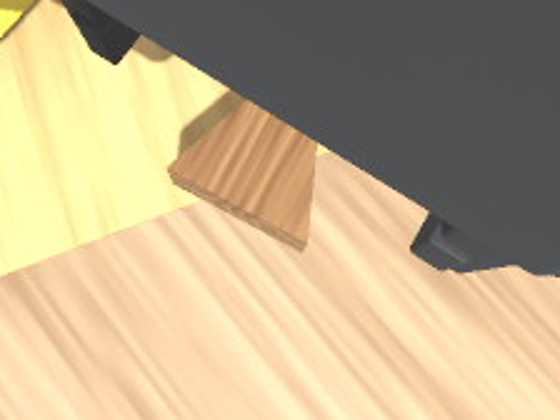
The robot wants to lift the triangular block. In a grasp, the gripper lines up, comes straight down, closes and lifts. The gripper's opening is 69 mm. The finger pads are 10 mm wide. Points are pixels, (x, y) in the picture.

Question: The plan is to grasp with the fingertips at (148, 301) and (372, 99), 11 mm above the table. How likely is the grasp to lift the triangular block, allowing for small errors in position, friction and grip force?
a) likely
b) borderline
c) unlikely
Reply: b
